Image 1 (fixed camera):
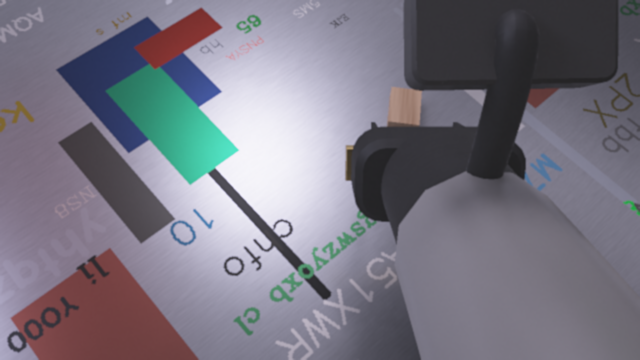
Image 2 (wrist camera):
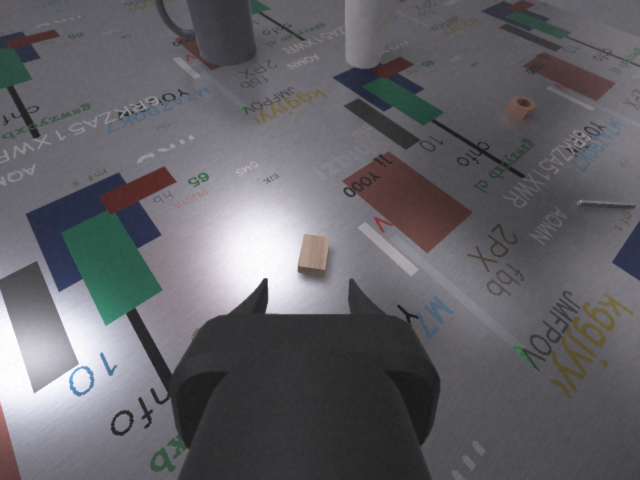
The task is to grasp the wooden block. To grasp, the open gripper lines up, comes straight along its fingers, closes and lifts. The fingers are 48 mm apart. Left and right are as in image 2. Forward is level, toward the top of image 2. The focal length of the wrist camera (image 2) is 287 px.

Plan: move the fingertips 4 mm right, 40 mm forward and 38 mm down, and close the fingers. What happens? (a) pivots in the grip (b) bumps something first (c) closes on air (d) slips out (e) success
e

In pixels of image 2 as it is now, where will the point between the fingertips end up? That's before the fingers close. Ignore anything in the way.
(314, 259)
